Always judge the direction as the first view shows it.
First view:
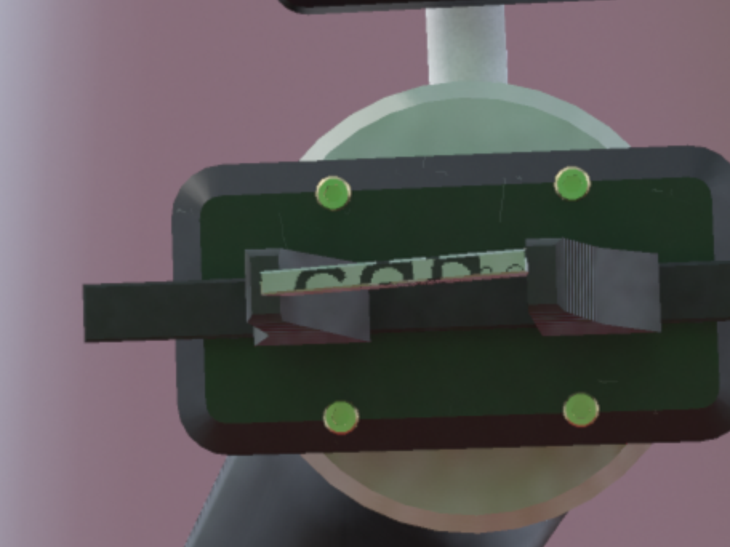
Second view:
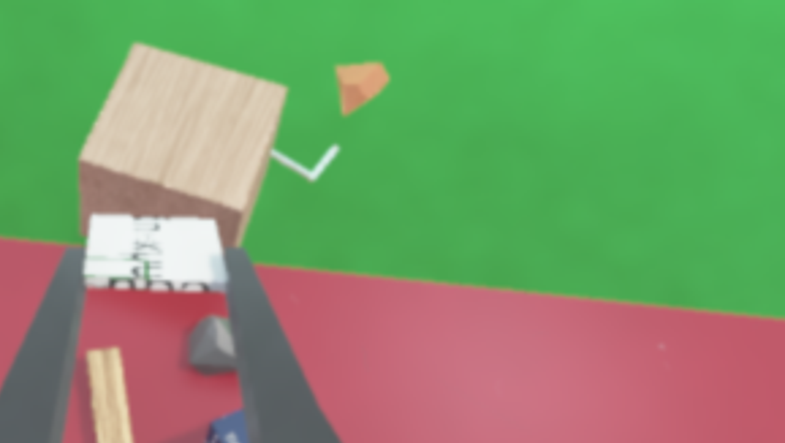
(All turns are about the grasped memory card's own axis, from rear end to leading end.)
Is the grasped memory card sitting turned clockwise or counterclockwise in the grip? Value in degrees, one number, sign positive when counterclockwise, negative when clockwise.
3
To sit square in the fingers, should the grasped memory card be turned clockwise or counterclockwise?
Clockwise
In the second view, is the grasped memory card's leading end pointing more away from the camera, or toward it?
Away
